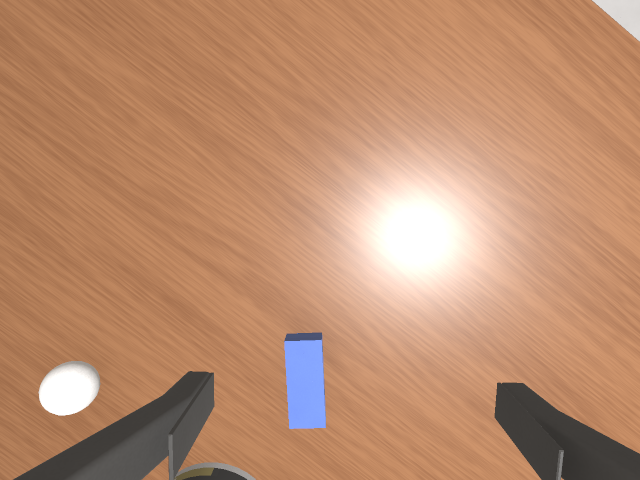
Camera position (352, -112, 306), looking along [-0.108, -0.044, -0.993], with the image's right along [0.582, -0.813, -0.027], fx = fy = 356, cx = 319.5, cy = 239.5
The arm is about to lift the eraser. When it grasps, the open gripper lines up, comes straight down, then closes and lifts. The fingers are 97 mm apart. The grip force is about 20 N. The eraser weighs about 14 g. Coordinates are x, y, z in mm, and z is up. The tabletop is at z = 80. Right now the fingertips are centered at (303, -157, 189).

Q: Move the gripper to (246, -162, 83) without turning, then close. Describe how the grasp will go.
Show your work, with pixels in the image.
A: Open fingertips: (225, 373) and (372, 378)
Their height above the table: 3 mm
Way in: clear.
The fingers overlap it by 10 mm from their tips.
Width at the pads: 23 mm
Once gripped, the pads press on it head-on.
Weight: about 14 g
Center of mass: (305, 380), 1 mm horizontally from the middle of where it's gripped
The pads can hold that.
Answer: It's held firmly, and lifts cleanly.
